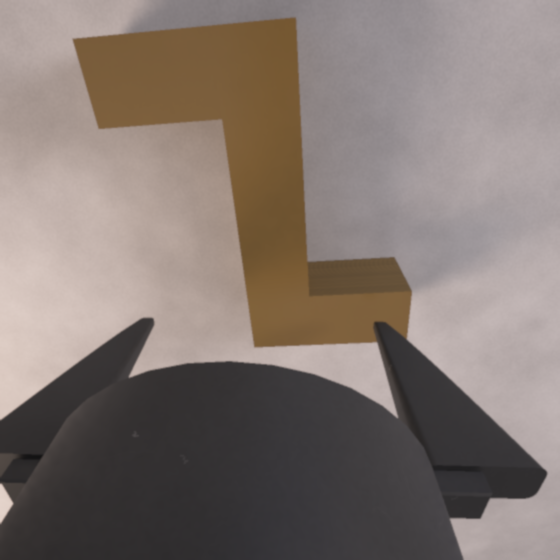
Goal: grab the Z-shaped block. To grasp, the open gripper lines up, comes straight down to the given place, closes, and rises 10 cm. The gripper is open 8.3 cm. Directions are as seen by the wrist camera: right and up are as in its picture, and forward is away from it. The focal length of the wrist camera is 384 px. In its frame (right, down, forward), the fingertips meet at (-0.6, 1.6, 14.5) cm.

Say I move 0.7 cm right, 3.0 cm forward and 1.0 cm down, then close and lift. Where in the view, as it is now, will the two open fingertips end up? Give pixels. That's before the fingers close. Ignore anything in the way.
(190, 337) and (372, 340)

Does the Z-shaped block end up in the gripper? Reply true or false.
false

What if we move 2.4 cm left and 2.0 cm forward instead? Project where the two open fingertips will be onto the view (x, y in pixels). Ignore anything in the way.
(112, 316) and (304, 319)

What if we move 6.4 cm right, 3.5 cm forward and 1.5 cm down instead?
(314, 345) and (493, 348)

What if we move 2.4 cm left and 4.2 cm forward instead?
(132, 312) and (301, 315)

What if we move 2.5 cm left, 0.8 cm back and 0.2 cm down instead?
(78, 328) and (308, 332)

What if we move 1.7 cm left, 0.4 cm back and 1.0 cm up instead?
(105, 295) and (329, 299)
